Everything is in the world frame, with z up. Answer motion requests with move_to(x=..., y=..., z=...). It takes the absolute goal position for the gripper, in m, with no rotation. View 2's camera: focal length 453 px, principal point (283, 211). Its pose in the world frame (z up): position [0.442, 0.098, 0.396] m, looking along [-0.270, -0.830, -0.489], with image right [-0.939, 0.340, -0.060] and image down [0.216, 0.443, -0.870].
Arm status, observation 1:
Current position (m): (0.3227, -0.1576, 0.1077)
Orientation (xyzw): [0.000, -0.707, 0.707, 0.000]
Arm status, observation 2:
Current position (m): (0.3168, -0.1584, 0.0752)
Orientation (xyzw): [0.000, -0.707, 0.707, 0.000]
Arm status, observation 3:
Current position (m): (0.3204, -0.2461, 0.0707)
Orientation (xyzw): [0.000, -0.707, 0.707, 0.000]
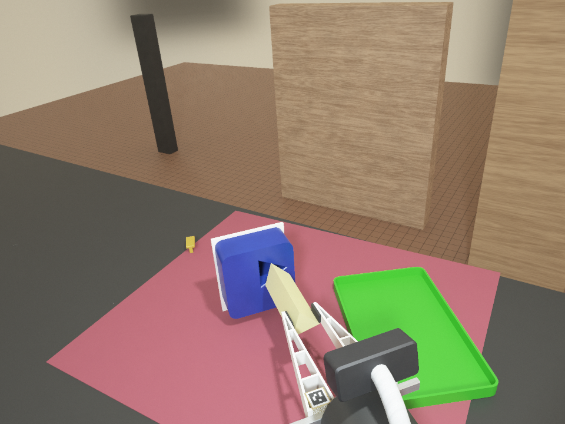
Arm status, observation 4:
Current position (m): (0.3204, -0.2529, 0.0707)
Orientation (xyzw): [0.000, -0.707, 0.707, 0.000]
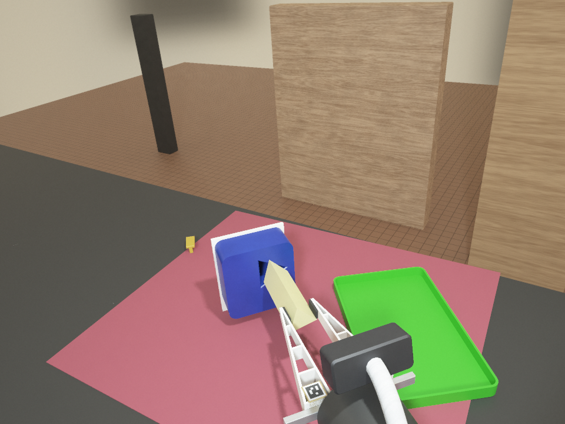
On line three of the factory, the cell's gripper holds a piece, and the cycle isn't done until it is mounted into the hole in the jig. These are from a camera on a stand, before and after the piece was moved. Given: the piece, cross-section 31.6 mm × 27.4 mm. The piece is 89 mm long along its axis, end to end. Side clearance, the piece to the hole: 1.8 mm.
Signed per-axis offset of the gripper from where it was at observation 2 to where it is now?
(0.0036, -0.0945, -0.0045)
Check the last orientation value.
[0.000, -0.707, 0.707, 0.000]
